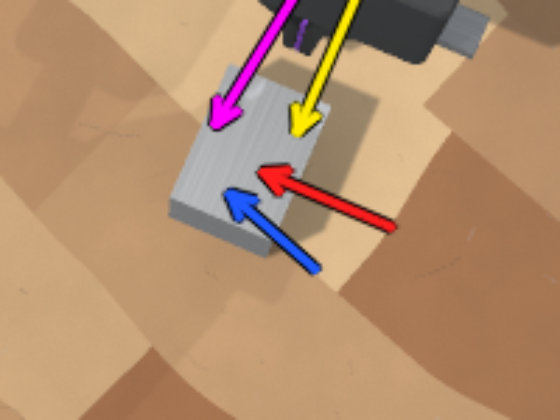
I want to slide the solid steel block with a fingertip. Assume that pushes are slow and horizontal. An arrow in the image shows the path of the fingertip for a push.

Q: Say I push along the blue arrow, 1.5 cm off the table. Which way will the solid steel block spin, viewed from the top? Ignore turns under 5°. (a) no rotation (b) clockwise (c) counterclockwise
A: b
